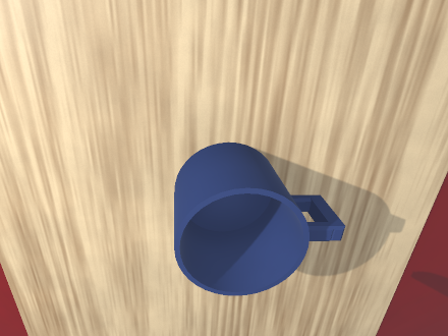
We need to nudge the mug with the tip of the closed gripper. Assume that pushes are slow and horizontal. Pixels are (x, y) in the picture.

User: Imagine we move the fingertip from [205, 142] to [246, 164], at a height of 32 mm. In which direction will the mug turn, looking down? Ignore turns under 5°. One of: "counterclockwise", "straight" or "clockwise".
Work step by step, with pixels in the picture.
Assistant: In the picture, it goes mostly right.
The center of mass is at [238, 210].
The push's line passes above the center of mass.
Pushing right, above the center of mass, turns it clockwise.
Answer: clockwise
